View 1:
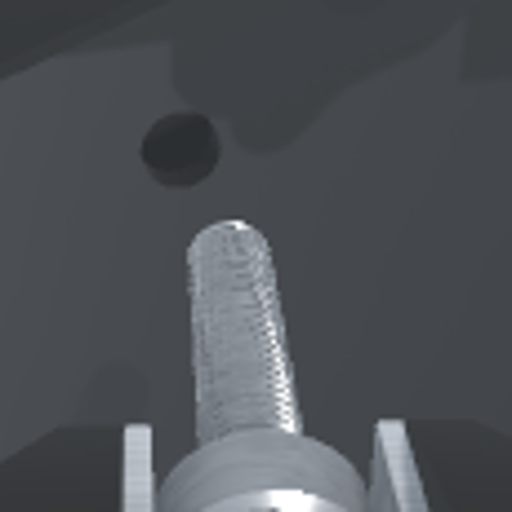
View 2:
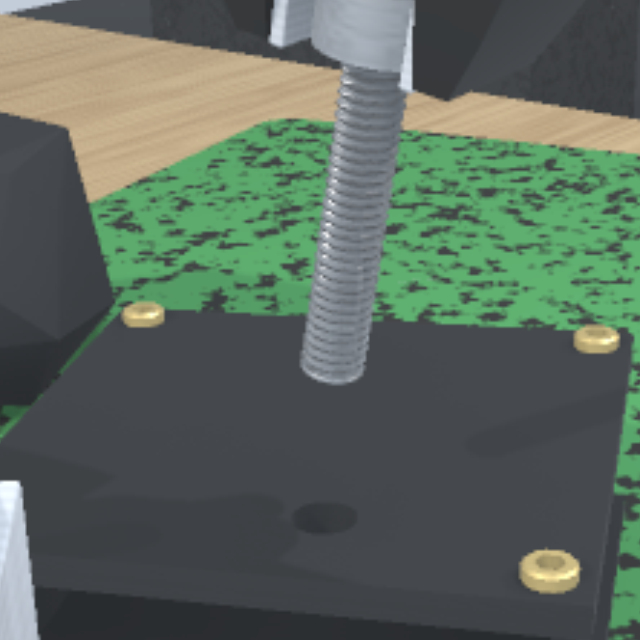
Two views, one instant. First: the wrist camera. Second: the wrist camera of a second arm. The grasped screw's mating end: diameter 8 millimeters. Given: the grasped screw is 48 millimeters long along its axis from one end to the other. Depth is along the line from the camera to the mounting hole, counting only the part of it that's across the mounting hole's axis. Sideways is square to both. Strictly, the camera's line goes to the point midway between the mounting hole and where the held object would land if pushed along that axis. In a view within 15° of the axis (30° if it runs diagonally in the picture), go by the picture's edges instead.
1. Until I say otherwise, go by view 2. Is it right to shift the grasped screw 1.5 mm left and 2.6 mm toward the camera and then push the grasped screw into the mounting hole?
No. Swing the grasped screw's rear end 8.9 degrees left and 6.8 degrees away from the camera, pivoting on its tip. Then make that move, and guide it straight in.
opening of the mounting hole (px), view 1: (181, 150)
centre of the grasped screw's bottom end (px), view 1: (229, 257)
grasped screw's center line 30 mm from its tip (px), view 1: (250, 433)
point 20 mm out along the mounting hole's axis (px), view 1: (228, 232)
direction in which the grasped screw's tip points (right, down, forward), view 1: [-0.02, -0.54, 0.84]
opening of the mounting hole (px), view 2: (324, 517)
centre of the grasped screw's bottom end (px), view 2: (331, 368)
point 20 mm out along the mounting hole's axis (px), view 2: (319, 372)
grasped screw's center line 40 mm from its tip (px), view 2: (378, 54)
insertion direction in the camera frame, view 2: [0.04, 0.90, 0.43]
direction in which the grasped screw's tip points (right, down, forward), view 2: [-0.11, 0.84, 0.54]
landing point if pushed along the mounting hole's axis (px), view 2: (336, 507)
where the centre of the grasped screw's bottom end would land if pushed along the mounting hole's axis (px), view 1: (183, 176)

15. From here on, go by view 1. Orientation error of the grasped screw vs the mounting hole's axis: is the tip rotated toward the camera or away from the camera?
away
